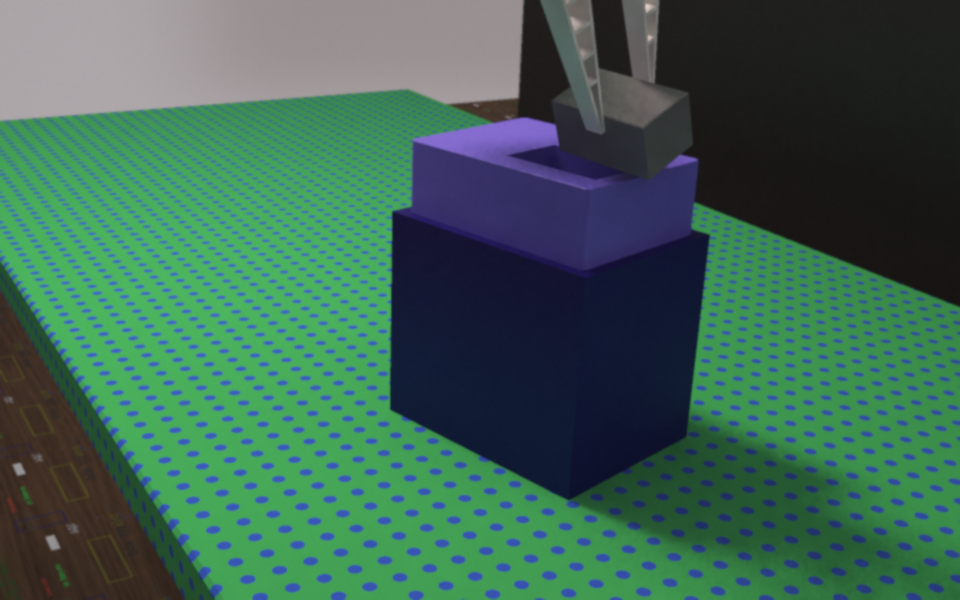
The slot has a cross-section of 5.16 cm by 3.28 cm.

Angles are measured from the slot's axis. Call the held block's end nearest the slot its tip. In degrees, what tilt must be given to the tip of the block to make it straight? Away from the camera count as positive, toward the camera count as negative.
-19°

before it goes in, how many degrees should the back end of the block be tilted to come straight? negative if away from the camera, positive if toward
-19°

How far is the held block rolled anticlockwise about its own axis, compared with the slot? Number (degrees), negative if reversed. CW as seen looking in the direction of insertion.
-1

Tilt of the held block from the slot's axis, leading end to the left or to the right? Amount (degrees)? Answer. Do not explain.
11° right

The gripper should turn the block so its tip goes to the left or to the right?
So the tip goes to the left.
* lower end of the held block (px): (625, 148)
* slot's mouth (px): (574, 161)
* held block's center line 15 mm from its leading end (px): (621, 118)
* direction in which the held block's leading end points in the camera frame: [0.19, 0.76, 0.62]
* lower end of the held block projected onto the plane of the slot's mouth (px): (623, 167)
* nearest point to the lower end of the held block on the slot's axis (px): (575, 142)
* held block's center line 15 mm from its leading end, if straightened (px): (628, 114)
